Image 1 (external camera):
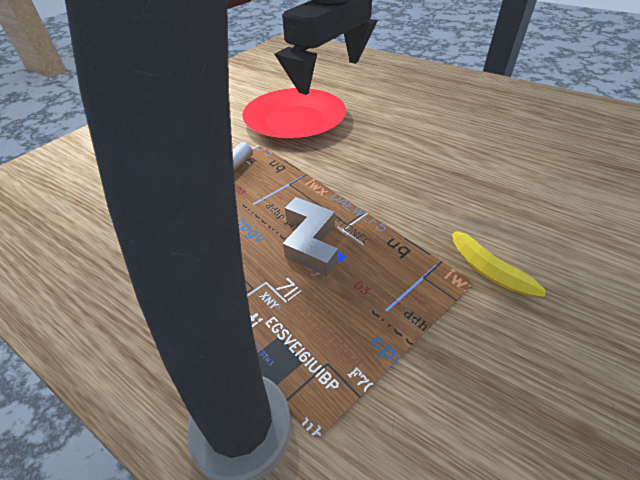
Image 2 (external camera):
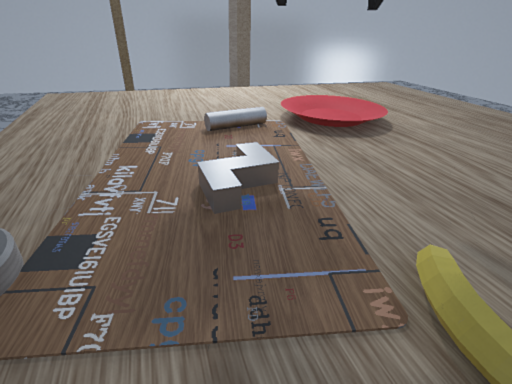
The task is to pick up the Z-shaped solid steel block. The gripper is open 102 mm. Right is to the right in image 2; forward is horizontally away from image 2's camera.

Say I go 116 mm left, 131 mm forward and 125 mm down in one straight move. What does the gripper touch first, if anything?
Nothing
